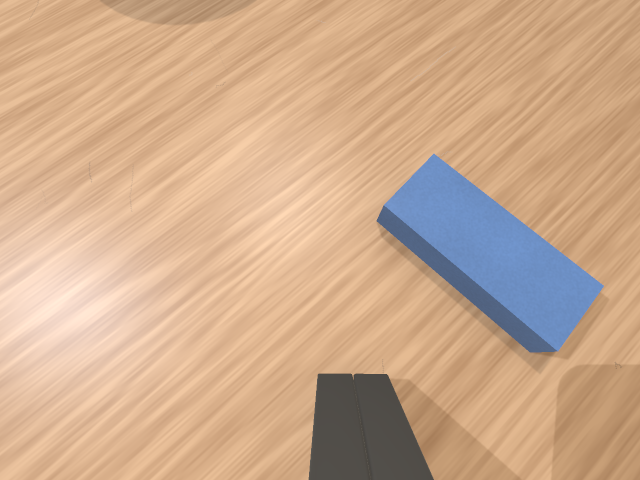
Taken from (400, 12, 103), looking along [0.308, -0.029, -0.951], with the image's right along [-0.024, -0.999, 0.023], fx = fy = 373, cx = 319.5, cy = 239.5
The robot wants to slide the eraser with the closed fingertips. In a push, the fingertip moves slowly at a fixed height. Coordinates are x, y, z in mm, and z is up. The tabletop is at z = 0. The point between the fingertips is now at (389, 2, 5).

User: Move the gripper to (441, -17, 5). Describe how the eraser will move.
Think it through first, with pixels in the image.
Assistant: The push goes from (351, 407) to (410, 208).
In the image, it goes mostly up.
The center of mass is at (480, 250).
The push's line passes left of the center of mass.
Pushing up, left of the center of mass, turns it clockwise.
Answer: It slides, and turns clockwise by about 30° (seen from above).
